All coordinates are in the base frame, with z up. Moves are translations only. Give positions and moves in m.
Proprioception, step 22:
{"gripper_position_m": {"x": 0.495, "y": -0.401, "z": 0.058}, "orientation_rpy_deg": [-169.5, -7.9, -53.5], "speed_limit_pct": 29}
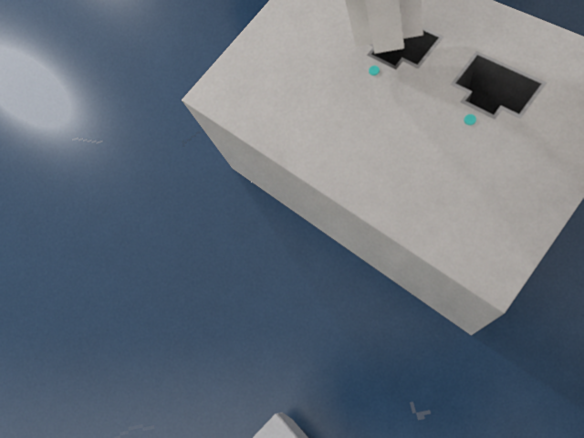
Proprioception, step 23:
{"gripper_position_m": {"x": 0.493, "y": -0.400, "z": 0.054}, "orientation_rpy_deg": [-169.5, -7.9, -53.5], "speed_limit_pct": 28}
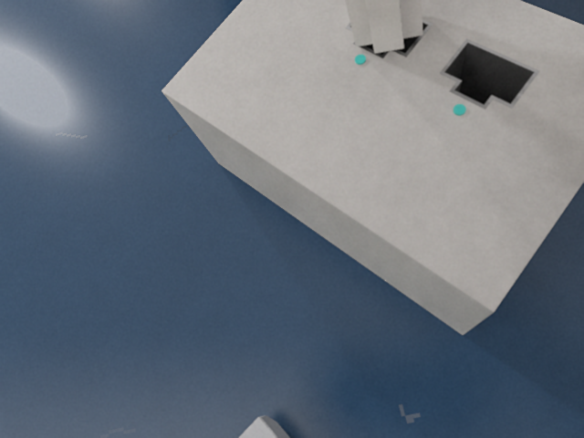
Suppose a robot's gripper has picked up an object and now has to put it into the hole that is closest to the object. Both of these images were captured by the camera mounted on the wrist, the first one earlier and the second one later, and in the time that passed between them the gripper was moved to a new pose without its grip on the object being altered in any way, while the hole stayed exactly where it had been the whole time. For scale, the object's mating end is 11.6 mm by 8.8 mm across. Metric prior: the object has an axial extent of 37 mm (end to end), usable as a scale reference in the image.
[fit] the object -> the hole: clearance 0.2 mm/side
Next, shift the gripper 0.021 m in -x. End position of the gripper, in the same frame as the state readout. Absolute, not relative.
{"x": 0.472, "y": -0.400, "z": 0.054}
